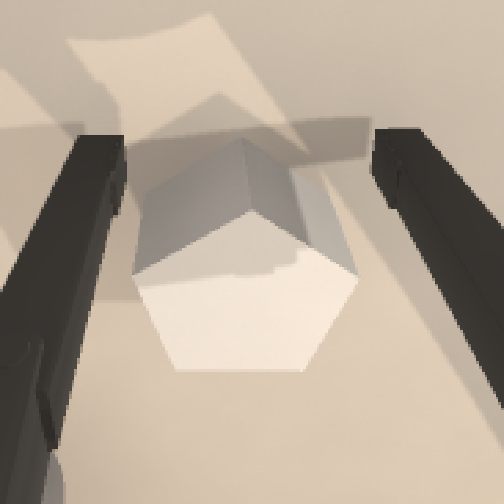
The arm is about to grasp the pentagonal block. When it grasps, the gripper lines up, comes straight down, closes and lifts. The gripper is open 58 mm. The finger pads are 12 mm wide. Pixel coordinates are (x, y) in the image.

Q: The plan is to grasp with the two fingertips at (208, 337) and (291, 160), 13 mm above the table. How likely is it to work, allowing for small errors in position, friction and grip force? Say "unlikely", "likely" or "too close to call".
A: likely
